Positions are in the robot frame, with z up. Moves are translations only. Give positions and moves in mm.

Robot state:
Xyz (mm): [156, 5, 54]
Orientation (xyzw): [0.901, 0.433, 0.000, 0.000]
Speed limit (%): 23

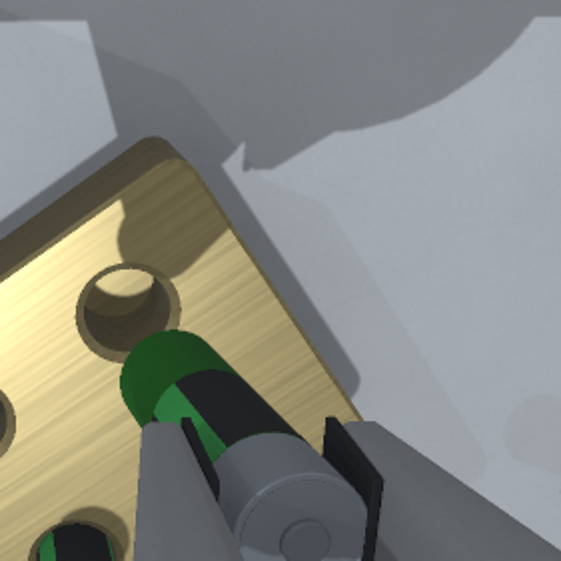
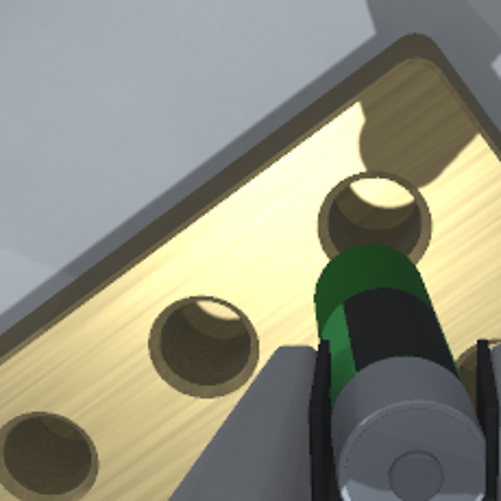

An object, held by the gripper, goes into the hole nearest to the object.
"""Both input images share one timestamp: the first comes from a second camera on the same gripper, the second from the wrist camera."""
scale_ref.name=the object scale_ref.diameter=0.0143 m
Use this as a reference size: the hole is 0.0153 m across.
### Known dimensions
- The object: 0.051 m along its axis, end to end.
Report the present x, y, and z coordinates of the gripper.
[156, 5, 54]
